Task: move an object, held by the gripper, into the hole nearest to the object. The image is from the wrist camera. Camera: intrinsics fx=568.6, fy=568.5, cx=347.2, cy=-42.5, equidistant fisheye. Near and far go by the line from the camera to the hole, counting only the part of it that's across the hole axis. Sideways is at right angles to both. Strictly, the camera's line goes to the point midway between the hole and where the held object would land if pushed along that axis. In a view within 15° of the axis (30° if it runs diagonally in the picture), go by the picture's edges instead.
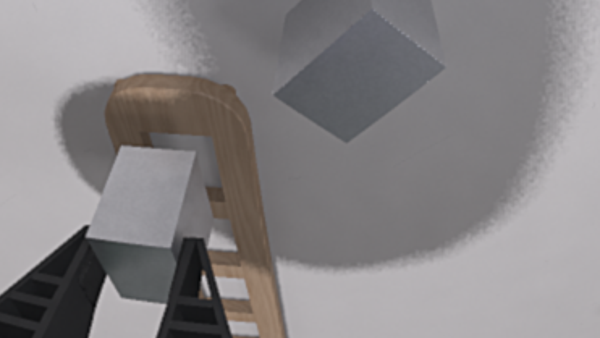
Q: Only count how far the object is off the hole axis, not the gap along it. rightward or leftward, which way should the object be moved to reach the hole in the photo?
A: rightward
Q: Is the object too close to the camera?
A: Yes.
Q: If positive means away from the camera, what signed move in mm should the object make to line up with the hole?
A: +6.8 mm
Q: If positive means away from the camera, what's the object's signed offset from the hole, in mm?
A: -6.8 mm
